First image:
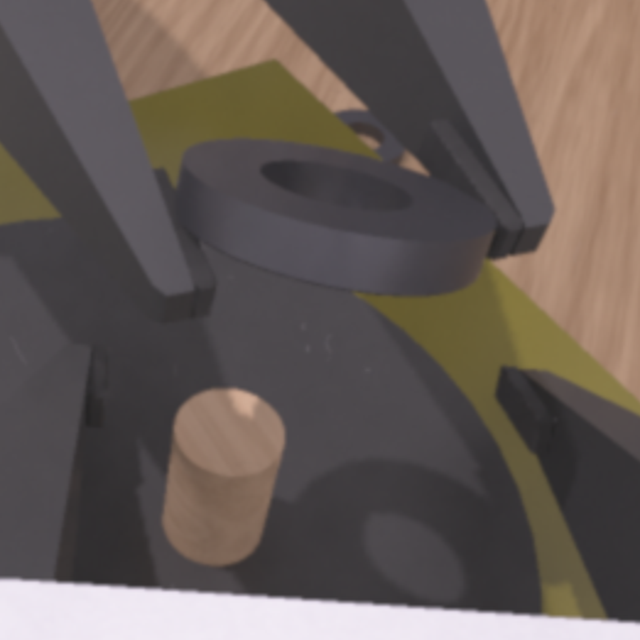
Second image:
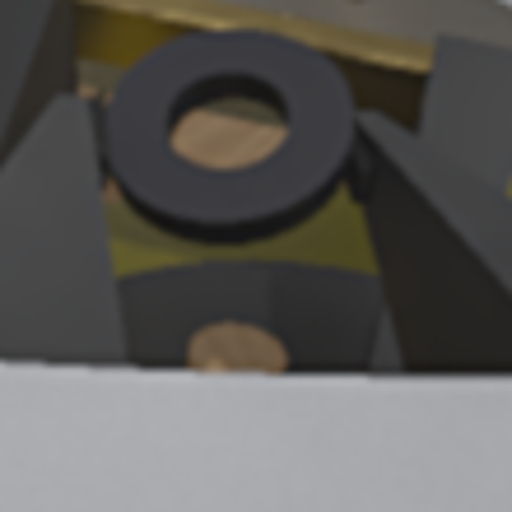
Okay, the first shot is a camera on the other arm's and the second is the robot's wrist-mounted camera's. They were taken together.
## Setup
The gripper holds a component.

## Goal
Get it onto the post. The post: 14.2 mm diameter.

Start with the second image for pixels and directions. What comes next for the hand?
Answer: Swing the component's top 9° right and 22° away from the camera, pivoting on its leading end. Move the component 6.0 mm right. Then guide it straight on.
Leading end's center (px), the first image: (321, 235)
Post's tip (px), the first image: (229, 431)
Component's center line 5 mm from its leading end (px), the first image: (334, 190)
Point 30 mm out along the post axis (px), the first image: (260, 263)
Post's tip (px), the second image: (237, 354)
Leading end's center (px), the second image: (231, 146)
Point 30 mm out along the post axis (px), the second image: (271, 177)
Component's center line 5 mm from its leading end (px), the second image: (227, 121)
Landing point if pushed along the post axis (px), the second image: (197, 348)
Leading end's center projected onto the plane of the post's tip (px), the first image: (275, 428)

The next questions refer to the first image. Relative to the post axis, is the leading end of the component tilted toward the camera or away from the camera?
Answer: Toward

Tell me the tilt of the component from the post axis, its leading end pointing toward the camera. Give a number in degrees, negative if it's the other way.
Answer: 24

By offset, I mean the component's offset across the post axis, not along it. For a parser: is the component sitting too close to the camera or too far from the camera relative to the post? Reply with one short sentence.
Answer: It is too far from the camera.

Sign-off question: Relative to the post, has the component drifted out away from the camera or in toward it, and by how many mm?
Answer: Out away from the camera, 2.0 mm
